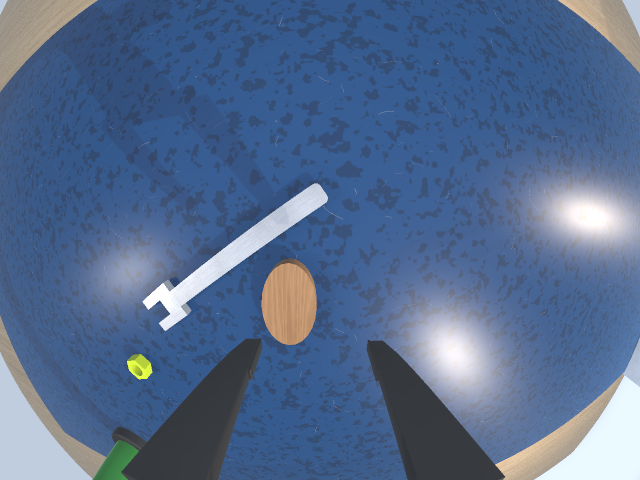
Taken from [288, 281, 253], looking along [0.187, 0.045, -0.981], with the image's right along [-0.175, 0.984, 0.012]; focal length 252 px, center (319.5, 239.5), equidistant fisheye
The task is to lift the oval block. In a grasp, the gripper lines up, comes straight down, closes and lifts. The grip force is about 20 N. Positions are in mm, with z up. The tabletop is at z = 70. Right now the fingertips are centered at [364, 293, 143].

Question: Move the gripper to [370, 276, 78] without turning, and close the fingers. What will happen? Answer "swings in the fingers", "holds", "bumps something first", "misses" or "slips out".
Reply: holds

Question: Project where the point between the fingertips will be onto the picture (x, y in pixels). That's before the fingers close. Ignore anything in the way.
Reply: [292, 299]

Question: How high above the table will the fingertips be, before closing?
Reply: 8 mm

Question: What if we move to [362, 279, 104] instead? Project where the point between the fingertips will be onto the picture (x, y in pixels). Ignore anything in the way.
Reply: [295, 305]

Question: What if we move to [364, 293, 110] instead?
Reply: [314, 316]

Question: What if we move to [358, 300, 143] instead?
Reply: [331, 338]

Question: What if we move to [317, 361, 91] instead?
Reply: [422, 255]
